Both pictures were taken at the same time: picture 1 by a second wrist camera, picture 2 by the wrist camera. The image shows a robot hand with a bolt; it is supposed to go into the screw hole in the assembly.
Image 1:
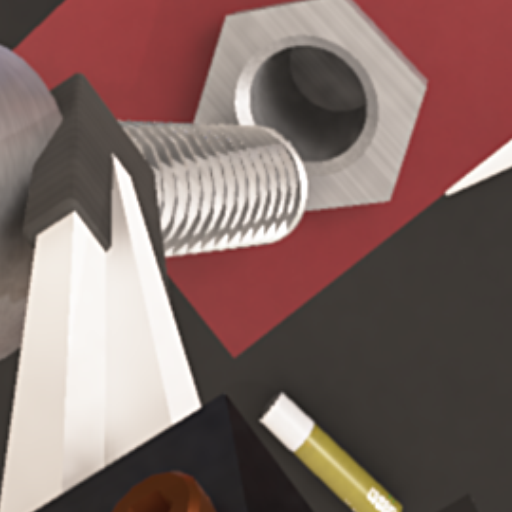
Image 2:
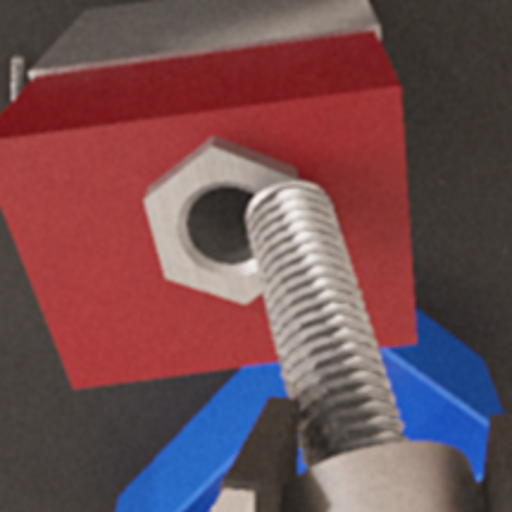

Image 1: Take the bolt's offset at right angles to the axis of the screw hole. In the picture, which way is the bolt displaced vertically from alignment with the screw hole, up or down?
Down
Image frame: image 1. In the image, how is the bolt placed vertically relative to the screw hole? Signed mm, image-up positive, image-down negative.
-13.3 mm
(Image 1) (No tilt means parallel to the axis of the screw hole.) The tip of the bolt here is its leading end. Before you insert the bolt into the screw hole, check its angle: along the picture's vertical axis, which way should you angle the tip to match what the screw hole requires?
Up
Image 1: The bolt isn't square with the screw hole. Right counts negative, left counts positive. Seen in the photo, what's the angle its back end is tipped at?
20°
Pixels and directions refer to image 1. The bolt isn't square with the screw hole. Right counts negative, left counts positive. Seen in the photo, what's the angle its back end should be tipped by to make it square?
-20°
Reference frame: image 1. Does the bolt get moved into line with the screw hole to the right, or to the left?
right
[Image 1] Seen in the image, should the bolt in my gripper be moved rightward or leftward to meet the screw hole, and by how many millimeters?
Rightward, 7.5 mm
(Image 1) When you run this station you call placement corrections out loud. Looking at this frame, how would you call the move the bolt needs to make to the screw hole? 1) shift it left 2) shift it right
2
